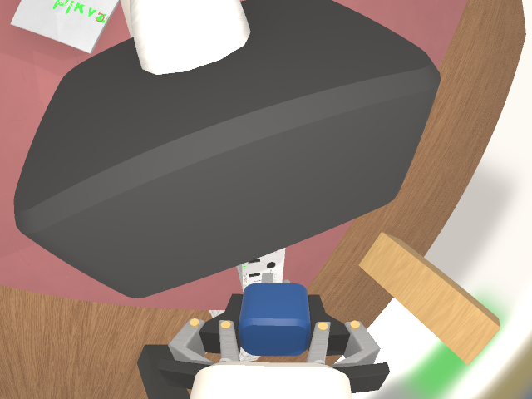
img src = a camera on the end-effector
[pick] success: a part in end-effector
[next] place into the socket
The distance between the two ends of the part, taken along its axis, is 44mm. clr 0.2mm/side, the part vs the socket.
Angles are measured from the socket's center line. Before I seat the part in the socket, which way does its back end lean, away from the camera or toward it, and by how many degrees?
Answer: Toward the camera, by 11 degrees.
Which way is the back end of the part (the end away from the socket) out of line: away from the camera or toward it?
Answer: Toward it
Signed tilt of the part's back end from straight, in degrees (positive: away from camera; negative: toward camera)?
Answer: -11°
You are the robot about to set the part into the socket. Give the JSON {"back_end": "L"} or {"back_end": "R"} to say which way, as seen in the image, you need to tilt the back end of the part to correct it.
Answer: {"back_end": "R"}
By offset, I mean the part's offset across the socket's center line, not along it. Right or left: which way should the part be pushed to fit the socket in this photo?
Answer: It should be pushed to the left.
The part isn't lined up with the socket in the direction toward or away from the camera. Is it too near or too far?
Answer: Too far
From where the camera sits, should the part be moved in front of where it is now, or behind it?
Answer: in front
